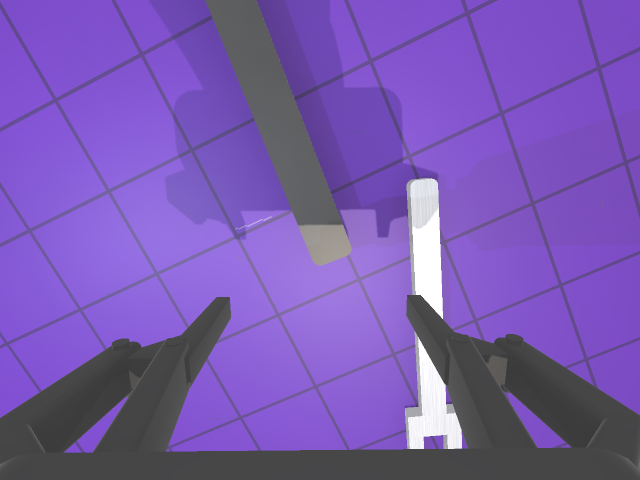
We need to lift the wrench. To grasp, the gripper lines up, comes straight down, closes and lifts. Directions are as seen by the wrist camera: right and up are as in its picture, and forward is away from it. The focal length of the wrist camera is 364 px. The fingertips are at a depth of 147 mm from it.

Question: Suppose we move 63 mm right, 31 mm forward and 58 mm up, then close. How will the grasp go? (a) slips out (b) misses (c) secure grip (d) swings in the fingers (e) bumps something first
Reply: b
